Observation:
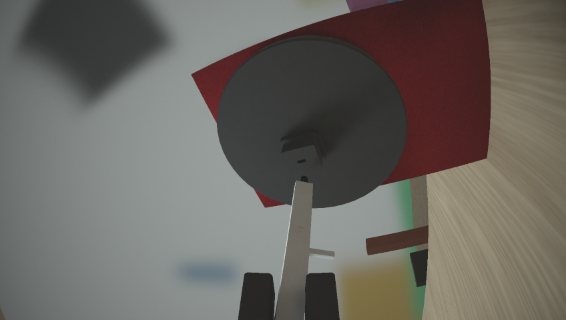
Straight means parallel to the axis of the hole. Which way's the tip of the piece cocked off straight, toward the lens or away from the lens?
Away
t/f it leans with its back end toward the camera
true
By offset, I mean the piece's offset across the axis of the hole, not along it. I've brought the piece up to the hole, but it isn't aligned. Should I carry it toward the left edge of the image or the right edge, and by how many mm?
The left edge, 2.4 mm
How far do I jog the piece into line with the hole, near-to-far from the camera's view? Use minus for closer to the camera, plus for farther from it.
-6.1 mm
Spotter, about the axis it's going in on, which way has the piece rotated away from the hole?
Clockwise
